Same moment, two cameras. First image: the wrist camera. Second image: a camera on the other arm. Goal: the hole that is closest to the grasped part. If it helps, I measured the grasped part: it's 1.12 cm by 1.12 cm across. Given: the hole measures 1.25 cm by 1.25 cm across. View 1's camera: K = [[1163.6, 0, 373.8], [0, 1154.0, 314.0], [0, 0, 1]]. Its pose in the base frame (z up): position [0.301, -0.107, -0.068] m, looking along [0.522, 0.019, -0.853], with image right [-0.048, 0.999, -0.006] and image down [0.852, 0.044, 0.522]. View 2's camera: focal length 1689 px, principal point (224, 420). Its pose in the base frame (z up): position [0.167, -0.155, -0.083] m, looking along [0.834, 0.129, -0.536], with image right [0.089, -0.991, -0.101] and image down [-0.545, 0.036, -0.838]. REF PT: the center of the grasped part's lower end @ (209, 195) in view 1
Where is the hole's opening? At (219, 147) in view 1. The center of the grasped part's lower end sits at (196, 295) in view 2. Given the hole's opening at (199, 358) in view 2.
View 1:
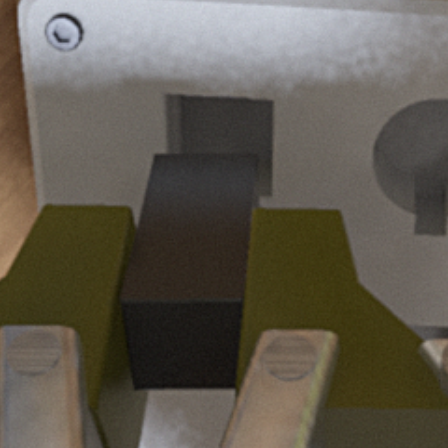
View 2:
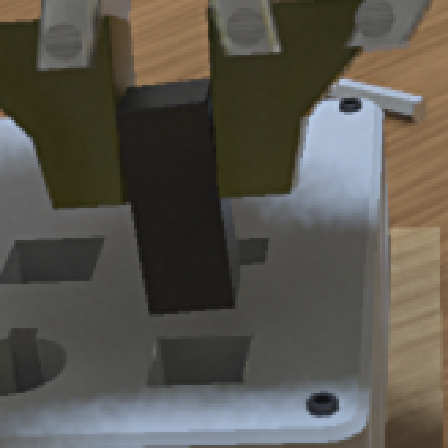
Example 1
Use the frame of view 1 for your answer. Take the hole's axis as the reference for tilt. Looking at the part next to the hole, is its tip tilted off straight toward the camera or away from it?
Its tip is tilted off toward the camera.

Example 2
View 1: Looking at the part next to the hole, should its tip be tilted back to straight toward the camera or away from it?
Its tip should be tilted back away from the camera.

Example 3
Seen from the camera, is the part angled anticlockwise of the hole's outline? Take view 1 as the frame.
Yes

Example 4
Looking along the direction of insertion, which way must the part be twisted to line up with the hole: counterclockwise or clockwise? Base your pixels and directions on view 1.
clockwise

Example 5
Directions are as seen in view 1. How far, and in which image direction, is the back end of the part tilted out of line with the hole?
4° to the right

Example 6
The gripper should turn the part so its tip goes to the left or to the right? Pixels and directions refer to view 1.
So the tip goes to the right.

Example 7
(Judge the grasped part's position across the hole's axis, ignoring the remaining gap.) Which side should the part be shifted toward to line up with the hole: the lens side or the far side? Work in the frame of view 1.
the lens side

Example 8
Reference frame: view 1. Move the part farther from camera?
No
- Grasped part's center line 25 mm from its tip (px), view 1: (188, 334)
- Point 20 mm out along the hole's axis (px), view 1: (196, 225)
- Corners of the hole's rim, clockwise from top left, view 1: (164, 94), (273, 100), (272, 198), (168, 192)
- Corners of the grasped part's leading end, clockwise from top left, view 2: (158, 283), (241, 275), (235, 308), (149, 316)
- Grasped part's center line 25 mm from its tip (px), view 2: (167, 109)
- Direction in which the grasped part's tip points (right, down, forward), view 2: [0.13, 0.89, 0.44]
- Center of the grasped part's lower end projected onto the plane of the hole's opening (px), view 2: (202, 349)
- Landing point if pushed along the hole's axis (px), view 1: (218, 166)

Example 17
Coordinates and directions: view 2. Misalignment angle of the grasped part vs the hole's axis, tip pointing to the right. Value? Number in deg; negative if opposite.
1
